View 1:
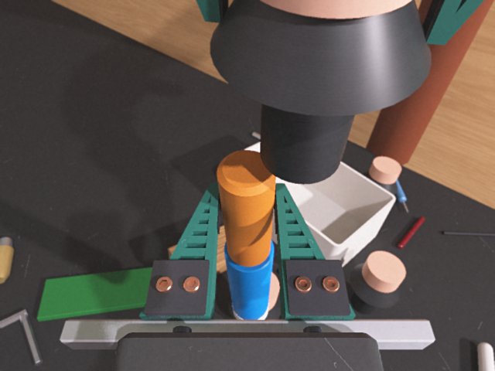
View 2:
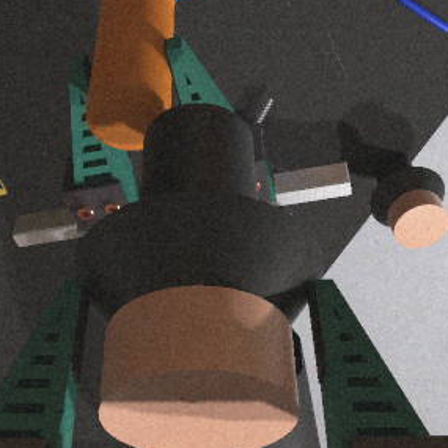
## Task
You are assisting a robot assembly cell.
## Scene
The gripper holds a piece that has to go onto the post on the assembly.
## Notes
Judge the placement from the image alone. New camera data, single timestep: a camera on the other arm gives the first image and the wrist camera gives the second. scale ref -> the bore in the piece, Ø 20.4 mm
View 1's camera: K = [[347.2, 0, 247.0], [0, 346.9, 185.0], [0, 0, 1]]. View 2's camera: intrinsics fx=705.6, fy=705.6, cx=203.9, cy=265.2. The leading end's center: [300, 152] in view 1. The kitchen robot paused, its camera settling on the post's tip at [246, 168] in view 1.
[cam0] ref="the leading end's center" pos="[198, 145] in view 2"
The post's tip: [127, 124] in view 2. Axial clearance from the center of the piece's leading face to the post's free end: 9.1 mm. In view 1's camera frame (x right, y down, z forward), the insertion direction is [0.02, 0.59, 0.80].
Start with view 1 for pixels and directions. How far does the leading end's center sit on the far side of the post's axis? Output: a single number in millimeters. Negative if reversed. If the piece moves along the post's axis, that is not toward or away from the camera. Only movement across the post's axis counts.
0.0
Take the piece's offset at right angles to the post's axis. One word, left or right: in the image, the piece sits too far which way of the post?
right
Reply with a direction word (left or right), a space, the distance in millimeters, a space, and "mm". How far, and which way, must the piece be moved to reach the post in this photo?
left 16.7 mm
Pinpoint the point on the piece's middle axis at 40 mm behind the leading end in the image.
[319, 28]
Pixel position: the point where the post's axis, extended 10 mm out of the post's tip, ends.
[245, 147]
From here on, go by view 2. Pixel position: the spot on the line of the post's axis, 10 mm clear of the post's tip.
[125, 154]
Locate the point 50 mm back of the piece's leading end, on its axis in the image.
[198, 334]
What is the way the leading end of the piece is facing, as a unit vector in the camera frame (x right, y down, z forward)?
[-0.01, -0.80, 0.61]
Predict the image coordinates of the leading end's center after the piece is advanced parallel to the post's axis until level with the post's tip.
[198, 118]
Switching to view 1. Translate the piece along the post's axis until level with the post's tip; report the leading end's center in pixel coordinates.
[297, 171]
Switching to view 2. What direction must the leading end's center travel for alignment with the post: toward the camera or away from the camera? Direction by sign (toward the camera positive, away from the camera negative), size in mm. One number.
-3.3
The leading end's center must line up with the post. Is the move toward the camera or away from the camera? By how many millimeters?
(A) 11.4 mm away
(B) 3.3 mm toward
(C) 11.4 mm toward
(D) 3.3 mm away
D
